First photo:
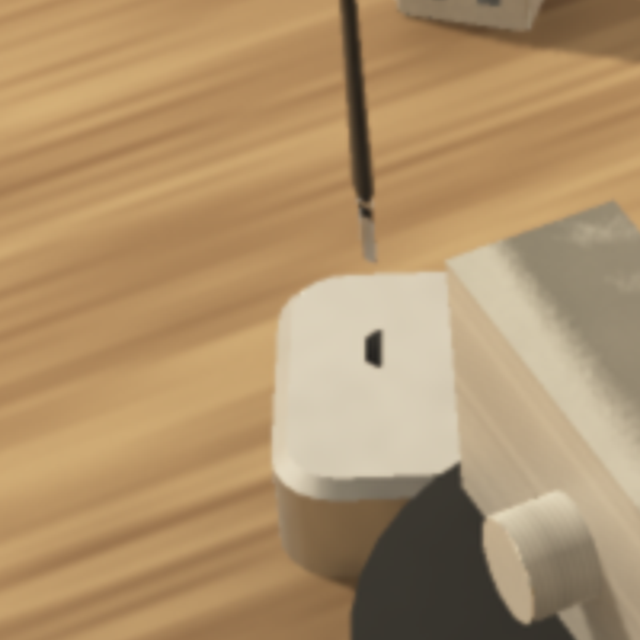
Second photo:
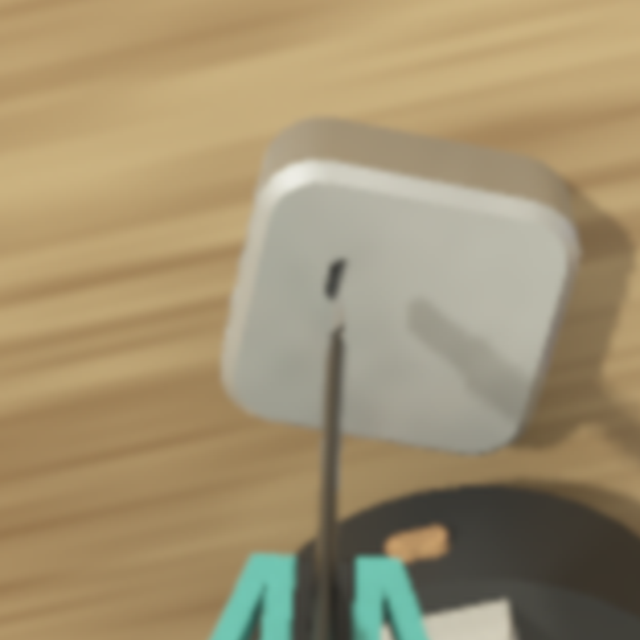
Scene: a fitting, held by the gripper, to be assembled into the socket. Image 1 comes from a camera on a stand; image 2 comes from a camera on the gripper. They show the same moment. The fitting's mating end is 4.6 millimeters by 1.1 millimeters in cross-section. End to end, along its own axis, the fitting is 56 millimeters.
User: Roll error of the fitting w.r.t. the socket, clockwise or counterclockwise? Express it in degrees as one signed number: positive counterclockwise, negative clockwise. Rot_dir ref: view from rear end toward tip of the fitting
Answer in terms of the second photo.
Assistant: 8
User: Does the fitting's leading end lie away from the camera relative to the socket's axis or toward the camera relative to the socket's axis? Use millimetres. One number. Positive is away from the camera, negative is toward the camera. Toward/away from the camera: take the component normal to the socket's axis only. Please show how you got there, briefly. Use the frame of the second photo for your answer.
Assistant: The second photo: tip at [337, 314], socket at [334, 279]
The first photo: tip at [368, 248], socket at [373, 348]
Let g be the gap along the axis, d the offset away from the second photo's camera, and s the offset to the right in the second photo
s ≈ 0.5 mm
In the second photo it looks 3.1 mm out along the axis: 0.53 g + 0.85 d = 3.1
In the first photo it looks 9.0 mm out along the axis: 0.75 g - 0.66 d + 0.05 s = 9.0
Solving: g = 9.8 mm, d = -2.5 mm
So: -2.5
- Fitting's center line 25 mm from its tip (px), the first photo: [350, 27]
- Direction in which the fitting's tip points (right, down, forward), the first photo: [-0.03, 0.76, 0.65]
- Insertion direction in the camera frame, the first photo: [-0.02, 0.75, 0.66]
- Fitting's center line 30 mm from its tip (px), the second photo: [326, 539]
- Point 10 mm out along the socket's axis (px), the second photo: [330, 338]
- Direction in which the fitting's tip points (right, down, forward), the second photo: [-0.05, -0.35, 0.94]
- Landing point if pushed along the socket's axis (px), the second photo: [341, 257]
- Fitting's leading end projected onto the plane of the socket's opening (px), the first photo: [375, 330]
